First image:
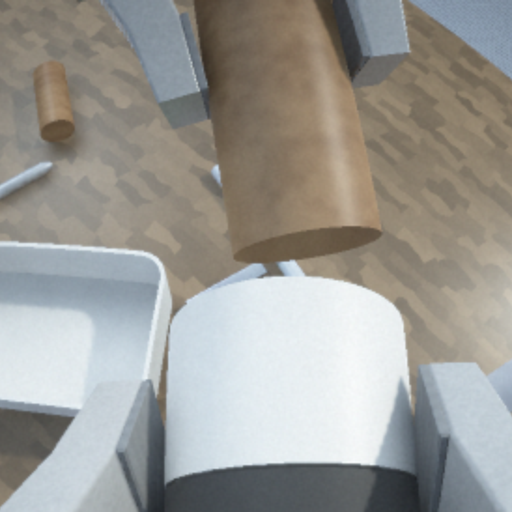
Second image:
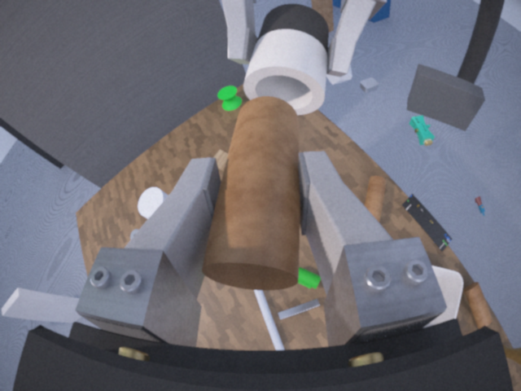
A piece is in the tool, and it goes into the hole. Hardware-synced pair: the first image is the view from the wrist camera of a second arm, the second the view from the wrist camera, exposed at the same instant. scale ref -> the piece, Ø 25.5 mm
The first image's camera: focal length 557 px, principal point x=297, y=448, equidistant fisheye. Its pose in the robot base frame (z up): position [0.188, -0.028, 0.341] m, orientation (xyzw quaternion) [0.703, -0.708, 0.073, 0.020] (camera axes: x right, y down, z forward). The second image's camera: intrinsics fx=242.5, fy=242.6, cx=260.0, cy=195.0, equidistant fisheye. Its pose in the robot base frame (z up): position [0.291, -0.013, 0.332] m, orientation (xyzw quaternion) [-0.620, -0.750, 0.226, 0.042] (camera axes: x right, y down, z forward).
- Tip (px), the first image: x=307, y=246
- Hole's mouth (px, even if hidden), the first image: x=286, y=336
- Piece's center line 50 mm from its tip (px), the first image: x=262, y=7
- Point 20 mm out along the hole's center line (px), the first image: x=283, y=233
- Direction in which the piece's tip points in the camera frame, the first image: [0.16, 0.97, 0.17]
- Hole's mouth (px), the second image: x=283, y=93
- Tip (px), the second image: x=268, y=121
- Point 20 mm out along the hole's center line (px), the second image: x=276, y=131
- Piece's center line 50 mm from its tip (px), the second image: x=255, y=229
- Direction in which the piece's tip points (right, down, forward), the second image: [0.09, -0.81, 0.58]
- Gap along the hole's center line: 16.3 mm
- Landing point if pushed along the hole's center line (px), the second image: x=274, y=91
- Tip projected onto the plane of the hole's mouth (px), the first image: x=312, y=332
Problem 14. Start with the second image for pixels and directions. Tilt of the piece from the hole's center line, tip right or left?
Left
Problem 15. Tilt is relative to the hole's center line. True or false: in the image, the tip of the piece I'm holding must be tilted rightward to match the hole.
True
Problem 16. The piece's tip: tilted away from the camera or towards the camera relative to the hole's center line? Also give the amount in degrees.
Away, 24 degrees
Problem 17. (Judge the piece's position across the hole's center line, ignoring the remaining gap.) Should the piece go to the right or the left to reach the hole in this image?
The right
